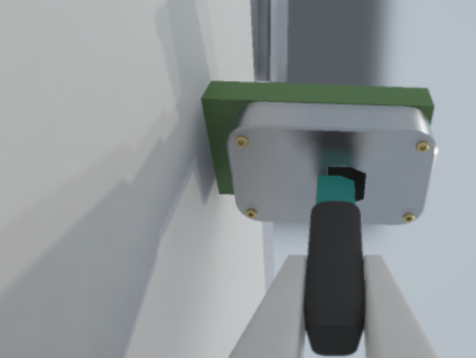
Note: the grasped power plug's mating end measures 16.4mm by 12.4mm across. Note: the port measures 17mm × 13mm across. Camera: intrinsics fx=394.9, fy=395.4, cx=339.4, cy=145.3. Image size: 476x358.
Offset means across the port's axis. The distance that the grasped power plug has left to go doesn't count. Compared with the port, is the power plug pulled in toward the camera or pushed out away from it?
Pushed out
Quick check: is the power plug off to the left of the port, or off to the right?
It's off to the left.
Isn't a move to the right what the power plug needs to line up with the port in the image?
Yes
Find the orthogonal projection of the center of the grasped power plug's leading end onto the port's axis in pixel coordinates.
(346, 186)
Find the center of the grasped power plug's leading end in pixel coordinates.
(336, 193)
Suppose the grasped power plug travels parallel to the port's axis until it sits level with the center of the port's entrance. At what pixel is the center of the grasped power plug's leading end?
(336, 192)
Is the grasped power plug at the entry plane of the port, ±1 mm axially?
yes
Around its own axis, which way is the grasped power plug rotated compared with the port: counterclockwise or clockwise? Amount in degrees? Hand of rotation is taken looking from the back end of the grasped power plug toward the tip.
2 degrees counterclockwise
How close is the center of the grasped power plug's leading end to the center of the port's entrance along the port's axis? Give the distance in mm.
0.2 mm
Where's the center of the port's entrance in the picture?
(346, 186)
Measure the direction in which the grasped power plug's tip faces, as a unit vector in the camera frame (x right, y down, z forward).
[0.00, -0.59, 0.81]
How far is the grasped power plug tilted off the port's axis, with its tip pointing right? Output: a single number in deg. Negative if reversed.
0
